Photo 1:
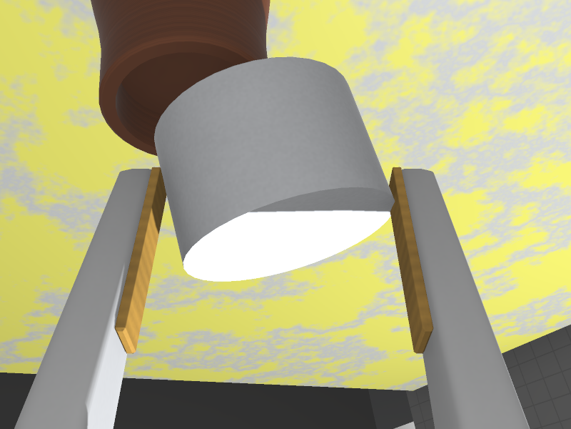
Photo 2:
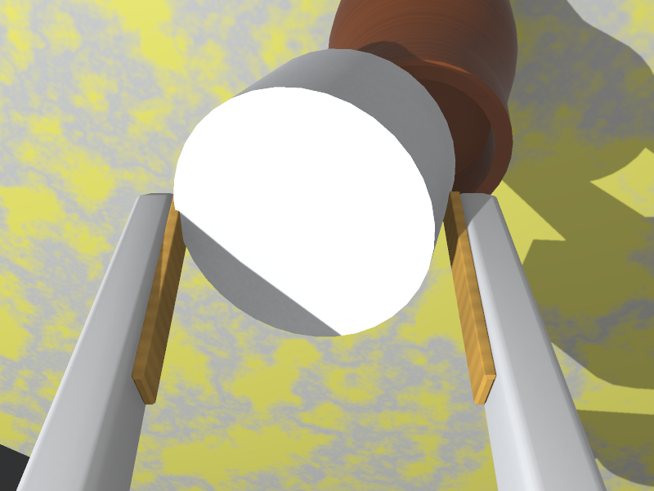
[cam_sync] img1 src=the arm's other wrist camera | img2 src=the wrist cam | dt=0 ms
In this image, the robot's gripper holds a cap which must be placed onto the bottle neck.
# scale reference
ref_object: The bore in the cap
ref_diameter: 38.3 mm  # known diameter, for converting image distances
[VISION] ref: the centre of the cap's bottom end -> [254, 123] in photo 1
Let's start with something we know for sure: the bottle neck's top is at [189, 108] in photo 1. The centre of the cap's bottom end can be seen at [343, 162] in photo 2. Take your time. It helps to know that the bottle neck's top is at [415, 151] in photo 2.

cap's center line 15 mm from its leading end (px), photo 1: [274, 186]
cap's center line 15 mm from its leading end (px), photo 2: [320, 193]
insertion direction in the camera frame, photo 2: [0.14, -0.63, 0.77]
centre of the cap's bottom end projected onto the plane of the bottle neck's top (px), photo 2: [347, 146]
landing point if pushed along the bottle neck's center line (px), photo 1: [251, 102]

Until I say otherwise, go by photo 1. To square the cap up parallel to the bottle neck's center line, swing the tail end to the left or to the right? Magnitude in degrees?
9° left

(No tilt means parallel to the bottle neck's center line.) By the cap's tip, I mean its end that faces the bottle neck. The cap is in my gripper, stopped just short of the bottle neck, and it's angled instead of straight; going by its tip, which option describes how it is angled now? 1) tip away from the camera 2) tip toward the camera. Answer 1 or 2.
2

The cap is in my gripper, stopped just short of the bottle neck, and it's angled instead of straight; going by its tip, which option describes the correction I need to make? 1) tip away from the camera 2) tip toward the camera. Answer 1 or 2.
1
